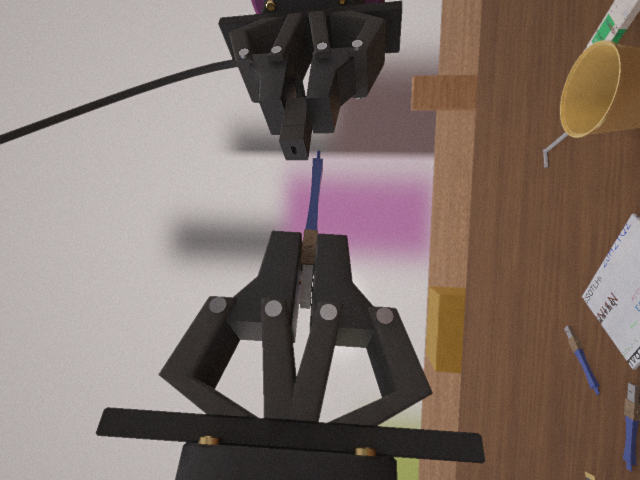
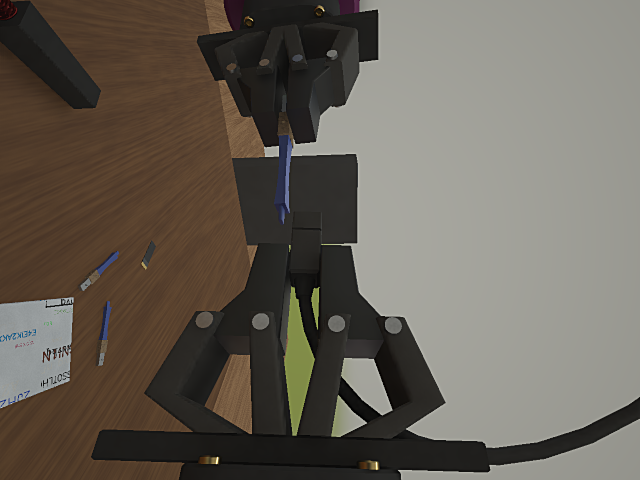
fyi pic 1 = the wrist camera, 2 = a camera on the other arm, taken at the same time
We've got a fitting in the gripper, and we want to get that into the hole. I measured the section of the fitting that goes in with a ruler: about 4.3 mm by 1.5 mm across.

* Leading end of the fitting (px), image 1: (318, 153)
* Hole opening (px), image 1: (294, 150)
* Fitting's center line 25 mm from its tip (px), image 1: (314, 202)
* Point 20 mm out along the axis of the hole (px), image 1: (287, 190)
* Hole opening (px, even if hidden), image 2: (308, 222)
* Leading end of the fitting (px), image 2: (281, 222)
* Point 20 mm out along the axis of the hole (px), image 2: (310, 182)
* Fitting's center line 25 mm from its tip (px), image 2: (284, 169)
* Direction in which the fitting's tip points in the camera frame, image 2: [0.01, 0.89, -0.46]
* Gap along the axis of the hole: 0.9 mm
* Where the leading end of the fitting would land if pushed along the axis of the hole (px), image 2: (280, 223)
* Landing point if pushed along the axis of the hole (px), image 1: (319, 152)
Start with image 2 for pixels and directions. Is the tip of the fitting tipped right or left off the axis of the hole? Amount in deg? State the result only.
3° right
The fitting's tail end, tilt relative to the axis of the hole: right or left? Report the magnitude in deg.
3° left
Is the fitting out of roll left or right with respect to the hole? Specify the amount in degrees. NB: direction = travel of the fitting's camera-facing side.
Hard to tell from this view: probably between 24° left and 7° right. I'd look again from closer, or from another side.
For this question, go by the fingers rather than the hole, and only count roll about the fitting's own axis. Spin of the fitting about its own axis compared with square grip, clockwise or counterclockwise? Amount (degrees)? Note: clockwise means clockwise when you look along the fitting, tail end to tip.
Hard to tell from this view: somewhere between 17° clockwise and 15° counterclockwise. A closer look or another angle would help.
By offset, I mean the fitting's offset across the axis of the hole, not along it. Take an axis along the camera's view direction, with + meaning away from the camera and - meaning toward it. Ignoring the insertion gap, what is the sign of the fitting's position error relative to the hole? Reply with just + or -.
+
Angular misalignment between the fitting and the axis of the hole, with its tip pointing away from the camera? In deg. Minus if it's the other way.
5
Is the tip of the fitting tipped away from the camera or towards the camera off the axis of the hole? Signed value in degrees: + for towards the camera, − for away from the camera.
-5
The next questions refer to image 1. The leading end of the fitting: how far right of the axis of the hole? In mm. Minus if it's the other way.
10.3
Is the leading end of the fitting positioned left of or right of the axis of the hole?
Right
